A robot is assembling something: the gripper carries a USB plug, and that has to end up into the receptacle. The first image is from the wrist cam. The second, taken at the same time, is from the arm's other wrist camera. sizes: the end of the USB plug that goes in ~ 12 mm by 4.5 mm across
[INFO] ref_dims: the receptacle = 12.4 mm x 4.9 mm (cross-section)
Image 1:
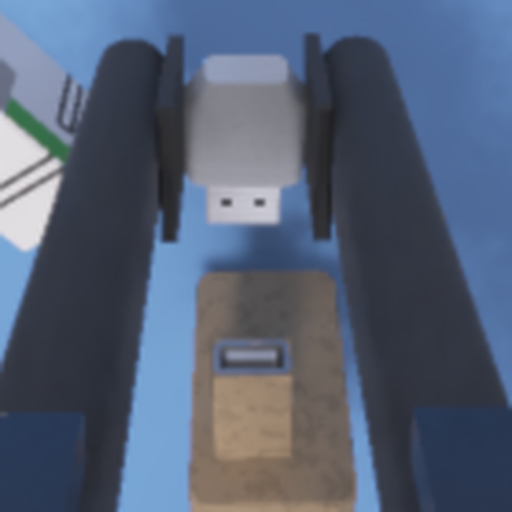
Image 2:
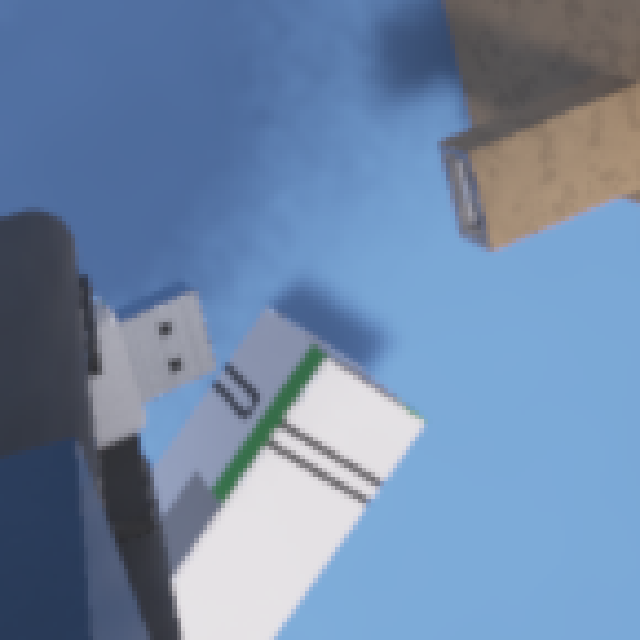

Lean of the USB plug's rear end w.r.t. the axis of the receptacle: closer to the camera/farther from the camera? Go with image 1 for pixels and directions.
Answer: closer
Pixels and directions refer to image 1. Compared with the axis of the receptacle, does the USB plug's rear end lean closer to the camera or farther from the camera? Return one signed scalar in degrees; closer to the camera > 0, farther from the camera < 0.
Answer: 6
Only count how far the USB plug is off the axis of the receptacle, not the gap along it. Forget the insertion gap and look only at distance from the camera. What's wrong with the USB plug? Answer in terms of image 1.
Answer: Too close to the camera.
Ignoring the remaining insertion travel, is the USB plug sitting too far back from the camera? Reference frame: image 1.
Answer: No.
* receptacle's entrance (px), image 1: (252, 357)
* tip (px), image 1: (242, 212)
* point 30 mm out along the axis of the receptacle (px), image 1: (251, 251)
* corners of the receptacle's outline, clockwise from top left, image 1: (220, 345), (283, 344), (284, 368), (219, 369)
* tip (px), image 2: (200, 324)
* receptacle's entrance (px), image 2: (465, 196)
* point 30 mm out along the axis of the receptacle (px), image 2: (272, 276)
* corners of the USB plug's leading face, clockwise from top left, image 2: (181, 279), (197, 289), (219, 369), (203, 357)
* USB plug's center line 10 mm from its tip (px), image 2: (134, 354)
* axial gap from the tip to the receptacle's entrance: 41.9 mm
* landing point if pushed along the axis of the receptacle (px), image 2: (474, 208)
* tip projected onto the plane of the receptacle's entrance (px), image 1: (244, 365)
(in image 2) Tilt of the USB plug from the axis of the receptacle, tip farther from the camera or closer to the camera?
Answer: farther
